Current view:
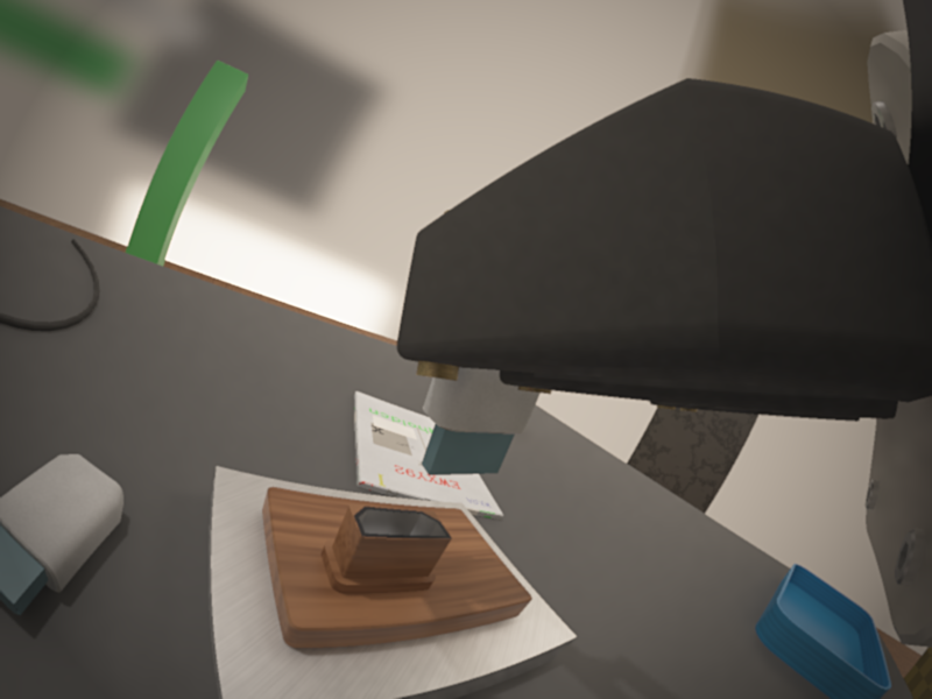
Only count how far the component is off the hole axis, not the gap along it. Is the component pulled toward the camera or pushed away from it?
pushed
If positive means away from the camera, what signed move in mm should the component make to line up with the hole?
-15 mm
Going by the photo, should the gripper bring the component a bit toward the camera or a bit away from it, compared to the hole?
A bit toward the camera, 15 mm.
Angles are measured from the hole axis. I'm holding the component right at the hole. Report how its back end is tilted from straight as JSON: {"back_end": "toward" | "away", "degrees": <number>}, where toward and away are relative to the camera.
{"back_end": "toward", "degrees": 6}
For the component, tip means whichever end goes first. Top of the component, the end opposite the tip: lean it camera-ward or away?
Away
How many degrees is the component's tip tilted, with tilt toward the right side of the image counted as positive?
6°
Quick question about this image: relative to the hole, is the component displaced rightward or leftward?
It's displaced rightward.
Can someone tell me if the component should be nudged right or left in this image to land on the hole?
It should be nudged left.
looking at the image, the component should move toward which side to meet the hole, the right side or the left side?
the left side
